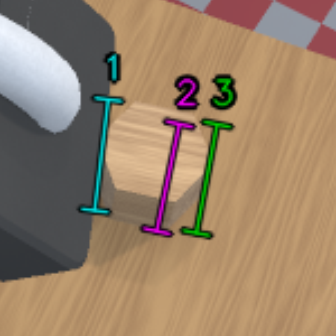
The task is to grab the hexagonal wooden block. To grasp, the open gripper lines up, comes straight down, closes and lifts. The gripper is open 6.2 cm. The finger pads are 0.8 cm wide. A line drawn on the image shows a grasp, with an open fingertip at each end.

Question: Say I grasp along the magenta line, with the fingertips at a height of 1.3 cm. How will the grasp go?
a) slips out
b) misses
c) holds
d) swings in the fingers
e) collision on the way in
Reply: c
